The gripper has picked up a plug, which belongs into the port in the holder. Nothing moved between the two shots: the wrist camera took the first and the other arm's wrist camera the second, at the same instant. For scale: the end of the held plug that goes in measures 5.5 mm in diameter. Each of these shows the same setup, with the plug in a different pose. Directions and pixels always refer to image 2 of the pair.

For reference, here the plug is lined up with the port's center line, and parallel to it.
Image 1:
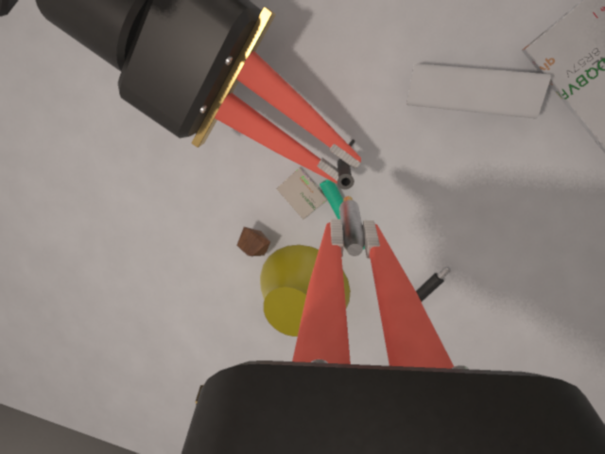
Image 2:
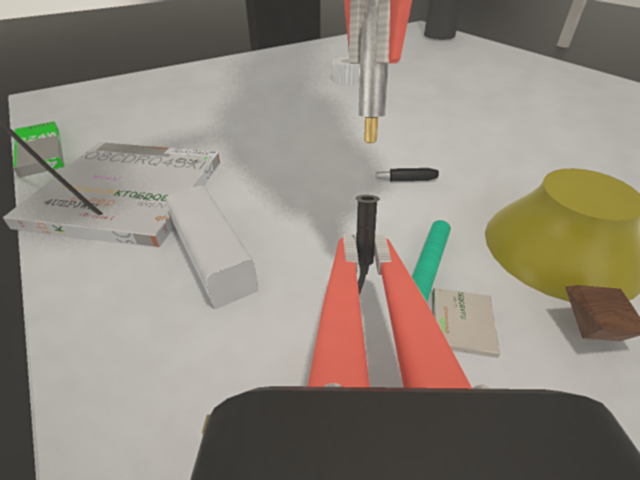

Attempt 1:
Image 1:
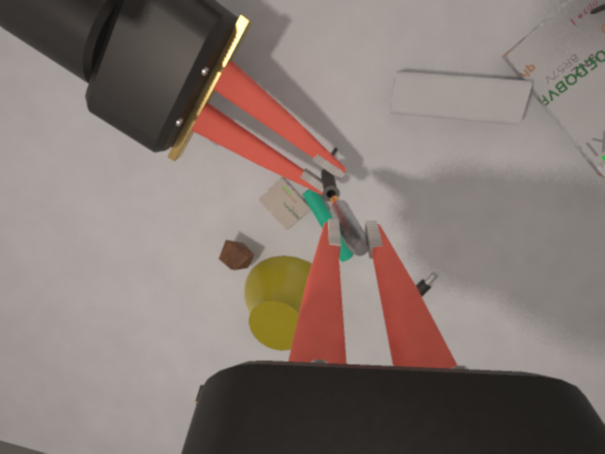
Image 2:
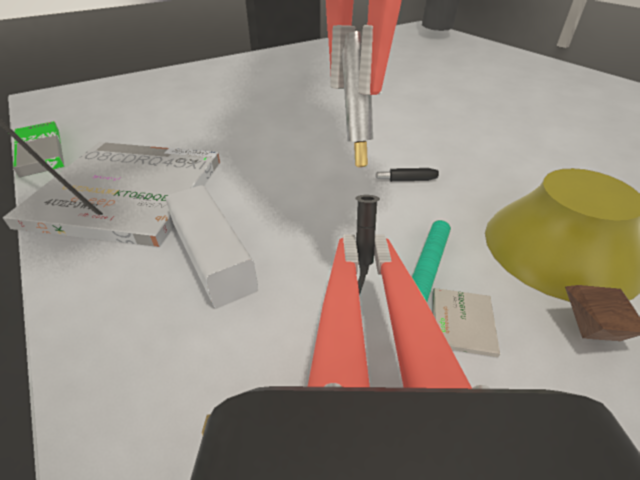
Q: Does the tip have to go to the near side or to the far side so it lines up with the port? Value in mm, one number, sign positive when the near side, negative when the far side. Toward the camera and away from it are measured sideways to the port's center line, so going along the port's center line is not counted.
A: -2

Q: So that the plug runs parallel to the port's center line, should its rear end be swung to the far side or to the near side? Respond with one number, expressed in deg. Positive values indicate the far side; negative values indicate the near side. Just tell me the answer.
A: -7
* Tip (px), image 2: (361, 166)
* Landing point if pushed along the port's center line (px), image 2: (360, 199)
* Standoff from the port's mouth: 15 mm

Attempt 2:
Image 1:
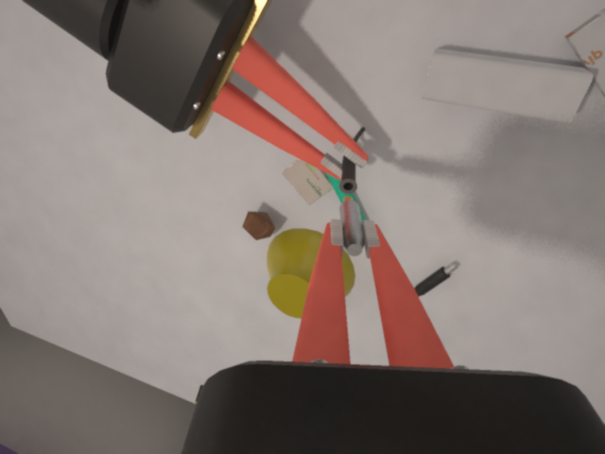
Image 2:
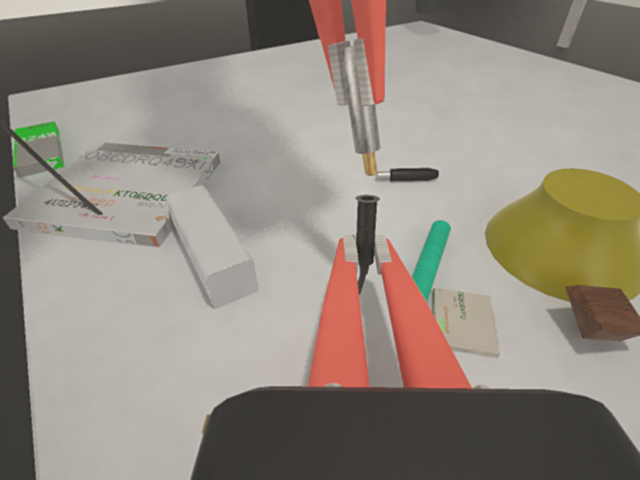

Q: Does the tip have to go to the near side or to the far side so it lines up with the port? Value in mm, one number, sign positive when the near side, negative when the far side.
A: 1

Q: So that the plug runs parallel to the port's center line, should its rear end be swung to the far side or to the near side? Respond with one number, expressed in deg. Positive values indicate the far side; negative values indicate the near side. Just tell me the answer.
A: 4
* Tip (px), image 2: (371, 174)
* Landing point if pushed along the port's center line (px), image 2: (370, 197)
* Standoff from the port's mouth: 11 mm

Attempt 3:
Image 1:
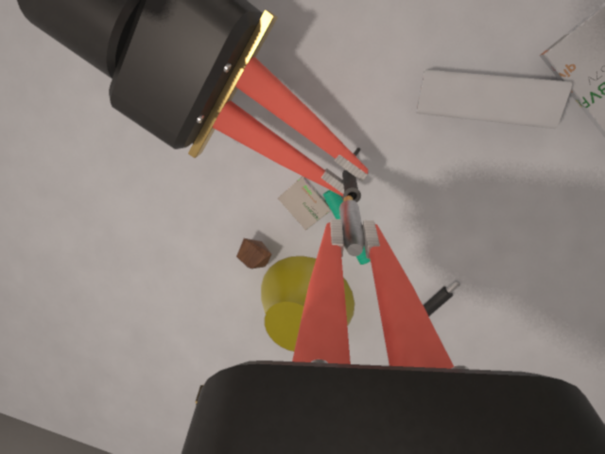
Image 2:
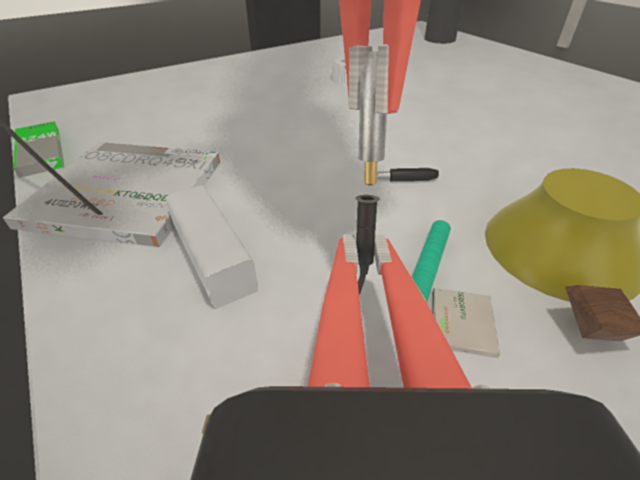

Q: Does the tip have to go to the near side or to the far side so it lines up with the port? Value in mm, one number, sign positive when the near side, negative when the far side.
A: -3

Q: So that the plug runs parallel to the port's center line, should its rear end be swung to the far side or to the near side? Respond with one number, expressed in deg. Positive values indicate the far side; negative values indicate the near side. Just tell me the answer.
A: 1
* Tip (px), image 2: (370, 184)
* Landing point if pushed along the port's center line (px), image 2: (369, 201)
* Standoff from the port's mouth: 8 mm

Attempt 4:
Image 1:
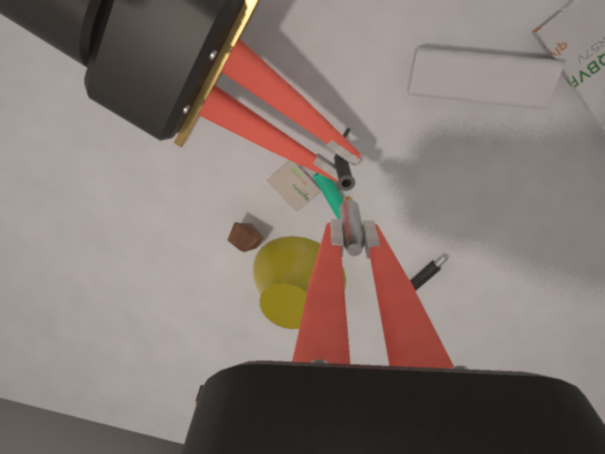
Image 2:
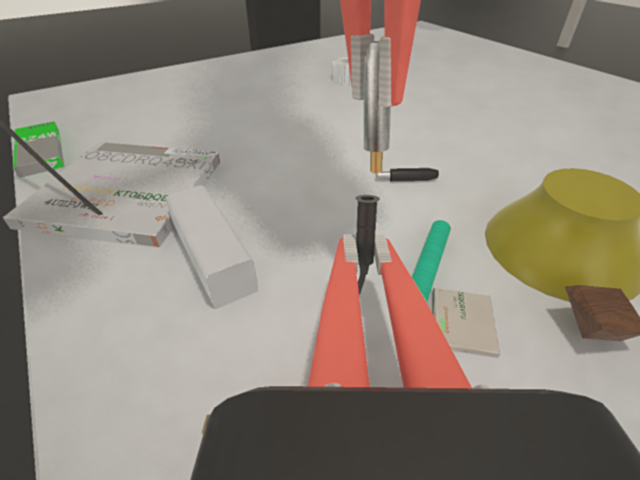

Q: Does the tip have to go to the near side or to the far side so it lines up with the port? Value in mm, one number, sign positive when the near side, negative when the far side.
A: 2

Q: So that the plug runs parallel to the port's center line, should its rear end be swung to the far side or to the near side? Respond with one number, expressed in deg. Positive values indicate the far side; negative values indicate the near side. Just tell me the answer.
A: 8
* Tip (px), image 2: (376, 172)
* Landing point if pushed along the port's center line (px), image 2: (374, 197)
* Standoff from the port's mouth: 11 mm
